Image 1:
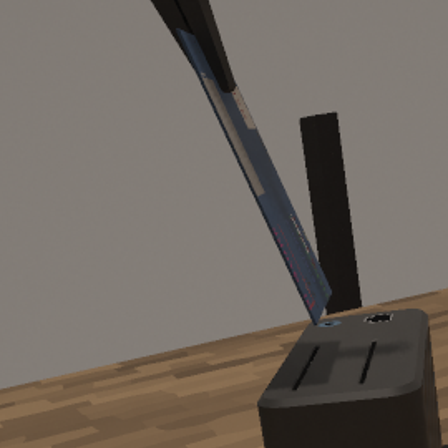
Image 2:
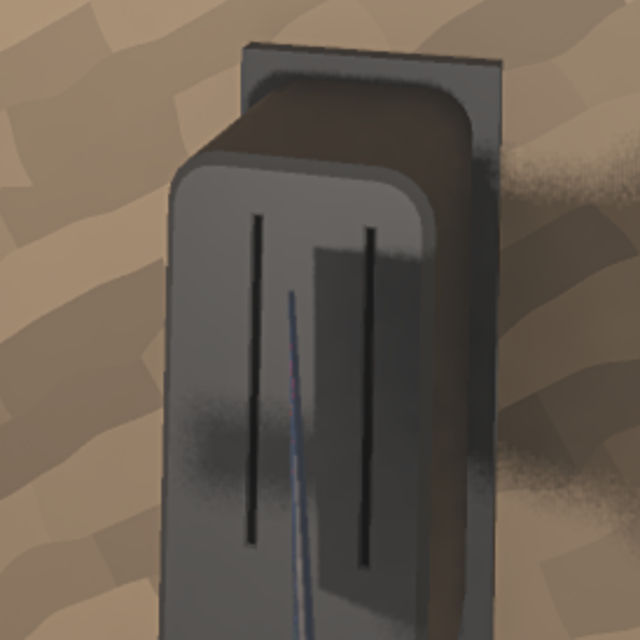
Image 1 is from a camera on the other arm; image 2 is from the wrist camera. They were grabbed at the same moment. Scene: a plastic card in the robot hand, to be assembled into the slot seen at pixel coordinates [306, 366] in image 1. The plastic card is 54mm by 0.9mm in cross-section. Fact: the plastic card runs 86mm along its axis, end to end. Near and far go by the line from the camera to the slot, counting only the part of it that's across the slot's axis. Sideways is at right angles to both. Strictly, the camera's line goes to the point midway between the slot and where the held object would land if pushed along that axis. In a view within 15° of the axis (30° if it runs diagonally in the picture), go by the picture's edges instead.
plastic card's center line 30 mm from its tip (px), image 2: (300, 618)
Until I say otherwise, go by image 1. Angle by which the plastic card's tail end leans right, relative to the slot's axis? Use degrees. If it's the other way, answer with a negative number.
-17
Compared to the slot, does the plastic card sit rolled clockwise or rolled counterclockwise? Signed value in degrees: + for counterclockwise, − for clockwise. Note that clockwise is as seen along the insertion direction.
2
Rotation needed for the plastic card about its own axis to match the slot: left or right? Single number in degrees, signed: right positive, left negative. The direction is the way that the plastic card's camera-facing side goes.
-2
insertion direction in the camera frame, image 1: [0.15, 0.95, 0.27]
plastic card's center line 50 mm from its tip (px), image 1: (253, 155)
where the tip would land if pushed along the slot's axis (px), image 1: (331, 361)
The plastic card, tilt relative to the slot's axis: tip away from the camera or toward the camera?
toward
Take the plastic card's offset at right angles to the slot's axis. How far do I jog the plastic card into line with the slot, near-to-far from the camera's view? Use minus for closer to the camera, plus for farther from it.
-3 mm
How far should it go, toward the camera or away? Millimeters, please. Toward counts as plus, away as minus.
+3 mm
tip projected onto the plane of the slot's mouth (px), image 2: (321, 414)
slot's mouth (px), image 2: (367, 397)
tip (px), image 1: (324, 307)
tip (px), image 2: (294, 472)
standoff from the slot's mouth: 17 mm
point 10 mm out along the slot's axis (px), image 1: (301, 335)
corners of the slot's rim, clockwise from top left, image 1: (314, 347), (319, 346), (295, 389), (290, 390)
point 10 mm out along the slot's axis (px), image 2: (353, 430)
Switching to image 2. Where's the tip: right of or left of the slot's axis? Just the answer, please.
left
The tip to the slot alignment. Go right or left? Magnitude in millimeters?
right, 6 mm
